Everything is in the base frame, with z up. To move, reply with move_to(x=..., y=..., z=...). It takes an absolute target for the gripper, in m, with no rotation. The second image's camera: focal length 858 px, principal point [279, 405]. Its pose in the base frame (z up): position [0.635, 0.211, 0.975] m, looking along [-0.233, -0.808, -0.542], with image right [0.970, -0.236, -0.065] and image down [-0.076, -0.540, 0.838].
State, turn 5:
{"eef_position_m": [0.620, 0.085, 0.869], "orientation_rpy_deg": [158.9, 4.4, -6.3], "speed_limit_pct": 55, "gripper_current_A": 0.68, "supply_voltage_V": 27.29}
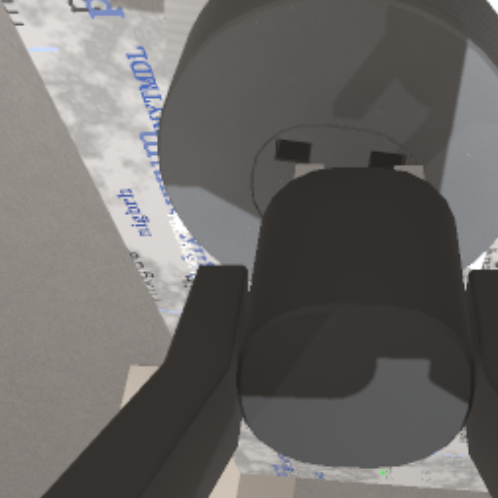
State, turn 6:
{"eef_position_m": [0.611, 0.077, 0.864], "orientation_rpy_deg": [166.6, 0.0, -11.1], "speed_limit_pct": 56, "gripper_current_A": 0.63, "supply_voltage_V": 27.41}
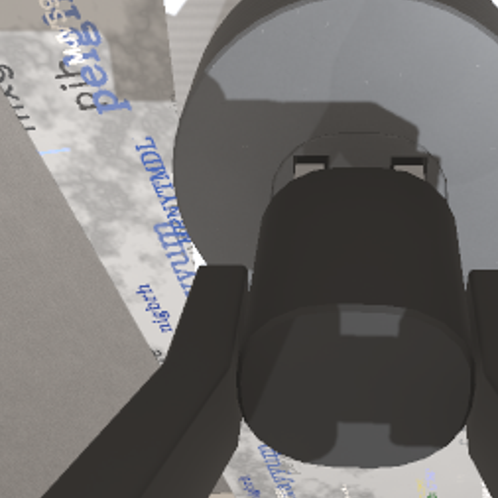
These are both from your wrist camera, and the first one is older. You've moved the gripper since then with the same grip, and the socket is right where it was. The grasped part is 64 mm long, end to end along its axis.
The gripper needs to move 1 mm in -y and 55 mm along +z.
move_to(x=0.611, y=0.076, z=0.919)

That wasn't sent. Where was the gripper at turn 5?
[0.620, 0.085, 0.869]

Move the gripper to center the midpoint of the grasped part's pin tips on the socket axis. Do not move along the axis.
move_to(x=0.611, y=0.077, z=0.864)
